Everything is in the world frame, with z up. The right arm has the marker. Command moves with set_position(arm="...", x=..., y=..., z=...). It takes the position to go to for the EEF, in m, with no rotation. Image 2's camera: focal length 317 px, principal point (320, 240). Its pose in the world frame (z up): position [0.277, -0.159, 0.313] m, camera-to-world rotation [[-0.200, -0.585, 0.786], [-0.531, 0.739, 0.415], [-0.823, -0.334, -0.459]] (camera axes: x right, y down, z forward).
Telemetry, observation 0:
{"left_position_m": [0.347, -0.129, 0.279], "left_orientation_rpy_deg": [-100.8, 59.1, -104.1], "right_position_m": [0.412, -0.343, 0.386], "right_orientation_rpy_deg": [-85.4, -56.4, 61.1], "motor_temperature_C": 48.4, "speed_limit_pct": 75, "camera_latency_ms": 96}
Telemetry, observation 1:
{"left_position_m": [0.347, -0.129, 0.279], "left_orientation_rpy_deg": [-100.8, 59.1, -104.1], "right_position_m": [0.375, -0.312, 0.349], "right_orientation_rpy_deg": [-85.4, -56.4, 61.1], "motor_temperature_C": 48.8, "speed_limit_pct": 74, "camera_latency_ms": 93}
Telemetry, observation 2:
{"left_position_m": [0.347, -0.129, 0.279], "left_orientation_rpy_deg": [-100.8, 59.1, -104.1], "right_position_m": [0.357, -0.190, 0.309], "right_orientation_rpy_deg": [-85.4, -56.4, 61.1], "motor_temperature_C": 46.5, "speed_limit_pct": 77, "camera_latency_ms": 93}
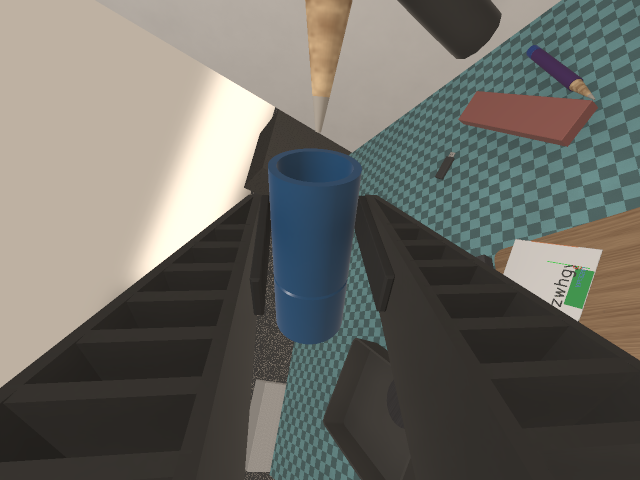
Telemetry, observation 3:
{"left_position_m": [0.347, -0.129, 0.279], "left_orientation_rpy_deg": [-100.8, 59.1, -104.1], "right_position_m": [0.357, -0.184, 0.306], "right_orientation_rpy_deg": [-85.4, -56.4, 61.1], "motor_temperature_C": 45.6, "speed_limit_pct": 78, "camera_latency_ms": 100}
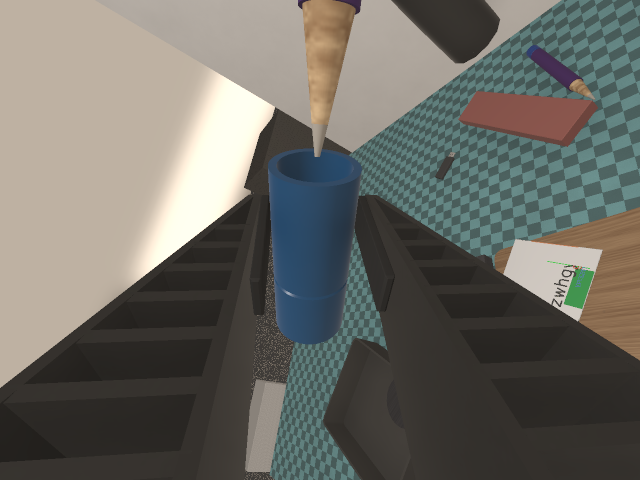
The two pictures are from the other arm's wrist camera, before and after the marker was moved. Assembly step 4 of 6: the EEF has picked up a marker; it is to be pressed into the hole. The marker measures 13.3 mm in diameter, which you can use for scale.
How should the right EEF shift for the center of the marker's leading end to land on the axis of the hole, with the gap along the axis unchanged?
set_position(arm="right", x=0.352, y=-0.183, z=0.307)

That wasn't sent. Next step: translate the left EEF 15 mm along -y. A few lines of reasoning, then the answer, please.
Now at [0.347, -0.129, 0.279]
Move by [0.000, -0.015, 0.000]
x: 0.347 + 0.000 = 0.347
y: -0.129 - 0.015 = -0.144
z: 0.279 + 0.000 = 0.279
Final answer: set_position(arm="left", x=0.347, y=-0.144, z=0.279)
